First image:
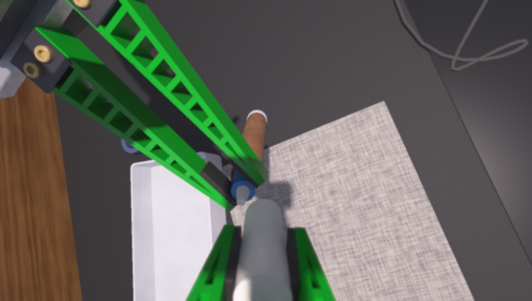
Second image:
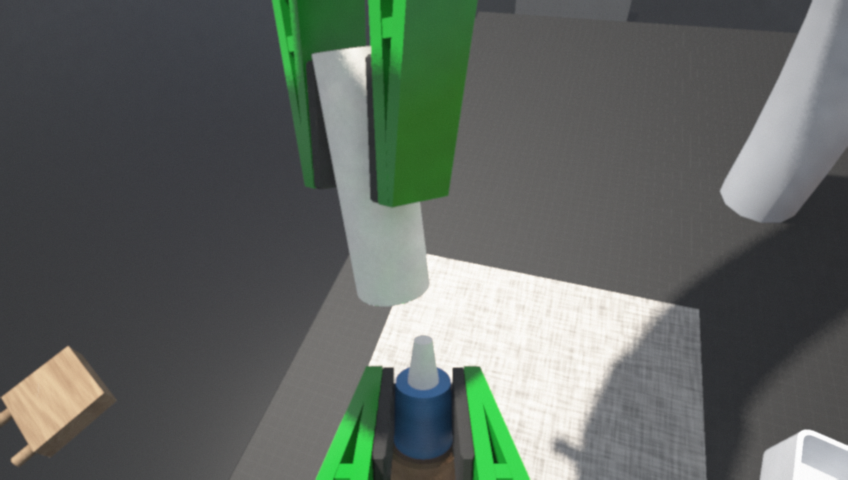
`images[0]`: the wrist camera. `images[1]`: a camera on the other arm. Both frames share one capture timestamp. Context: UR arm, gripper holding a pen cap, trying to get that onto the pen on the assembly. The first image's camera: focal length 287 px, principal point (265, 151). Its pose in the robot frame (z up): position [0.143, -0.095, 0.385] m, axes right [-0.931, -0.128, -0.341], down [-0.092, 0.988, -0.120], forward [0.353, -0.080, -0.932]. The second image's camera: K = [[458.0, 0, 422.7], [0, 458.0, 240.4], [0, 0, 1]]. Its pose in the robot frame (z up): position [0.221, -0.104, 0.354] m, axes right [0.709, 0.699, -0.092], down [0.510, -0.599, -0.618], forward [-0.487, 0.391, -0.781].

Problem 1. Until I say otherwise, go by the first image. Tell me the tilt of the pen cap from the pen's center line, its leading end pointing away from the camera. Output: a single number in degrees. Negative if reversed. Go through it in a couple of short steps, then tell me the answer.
If it were straight, the pen cap would be seen about 35° from end-on
It's seen about 27° from end-on
Its rear end leans 35 - 27 = 8° towards the camera, so its leading end points away from the camera
Answer: +8
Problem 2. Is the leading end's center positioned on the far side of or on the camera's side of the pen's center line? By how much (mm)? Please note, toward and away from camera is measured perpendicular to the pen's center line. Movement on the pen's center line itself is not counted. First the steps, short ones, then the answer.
The first image: leading end at (263, 215), pen at (241, 202)
The second image: leading end at (393, 288), pen at (423, 339)
Let g be the gap along the axis, d the offset away from the first image's camera, and s the offset to the right in the first image
s ≈ 9.2 mm
In the first image it looks 3.3 mm out along the axis: 0.54 g + 0.84 d - 0.06 s = 3.3
In the second image it looks 9.5 mm out along the axis: 0.87 g + 0.31 d + 0.39 s = 9.5
Solving: g = 6.7 mm, d = 0.3 mm
Answer: far side, 0.3 mm
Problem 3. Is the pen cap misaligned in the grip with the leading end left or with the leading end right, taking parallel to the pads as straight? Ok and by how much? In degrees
left, 1°
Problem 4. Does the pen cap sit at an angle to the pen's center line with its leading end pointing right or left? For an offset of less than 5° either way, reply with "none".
none
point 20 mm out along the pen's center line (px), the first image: (234, 234)
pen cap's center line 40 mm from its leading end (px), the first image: (262, 292)
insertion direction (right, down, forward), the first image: [0.03, -0.38, 0.93]
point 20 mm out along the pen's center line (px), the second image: (423, 232)
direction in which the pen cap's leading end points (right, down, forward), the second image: [0.11, 0.92, 0.37]
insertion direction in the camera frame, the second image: [0.00, 0.95, 0.31]
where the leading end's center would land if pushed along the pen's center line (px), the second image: (394, 320)
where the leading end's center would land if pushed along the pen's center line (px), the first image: (264, 205)
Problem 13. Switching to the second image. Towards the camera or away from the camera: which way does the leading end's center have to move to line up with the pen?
towards
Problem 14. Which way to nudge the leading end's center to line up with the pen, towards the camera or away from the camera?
towards
